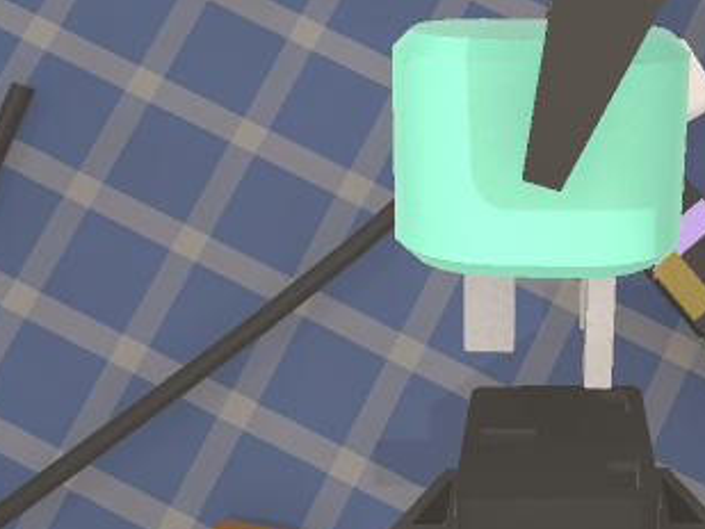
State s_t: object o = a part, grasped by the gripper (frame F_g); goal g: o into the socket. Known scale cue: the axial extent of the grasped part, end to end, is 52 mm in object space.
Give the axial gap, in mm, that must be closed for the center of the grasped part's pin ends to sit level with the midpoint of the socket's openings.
9.2 mm
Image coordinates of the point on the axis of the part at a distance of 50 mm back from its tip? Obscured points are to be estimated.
(541, 43)
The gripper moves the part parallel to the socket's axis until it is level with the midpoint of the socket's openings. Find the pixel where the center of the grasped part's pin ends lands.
(536, 400)
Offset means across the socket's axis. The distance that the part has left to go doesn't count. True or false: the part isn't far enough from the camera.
False
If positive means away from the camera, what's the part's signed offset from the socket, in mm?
+11.6 mm
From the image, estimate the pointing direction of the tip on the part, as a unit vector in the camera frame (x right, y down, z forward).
[-0.02, 0.97, 0.25]
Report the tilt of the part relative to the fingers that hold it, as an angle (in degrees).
16 degrees
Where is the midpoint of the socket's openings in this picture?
(556, 435)
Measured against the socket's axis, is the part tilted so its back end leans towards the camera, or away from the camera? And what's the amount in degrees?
0 degrees
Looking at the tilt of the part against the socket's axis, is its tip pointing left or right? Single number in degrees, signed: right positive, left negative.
-2
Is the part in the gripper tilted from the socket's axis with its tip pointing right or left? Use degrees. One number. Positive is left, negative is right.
2
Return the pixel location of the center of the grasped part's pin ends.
(535, 349)
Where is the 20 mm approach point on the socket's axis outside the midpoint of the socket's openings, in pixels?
(555, 314)
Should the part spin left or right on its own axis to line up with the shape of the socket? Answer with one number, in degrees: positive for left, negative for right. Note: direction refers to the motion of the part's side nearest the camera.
0
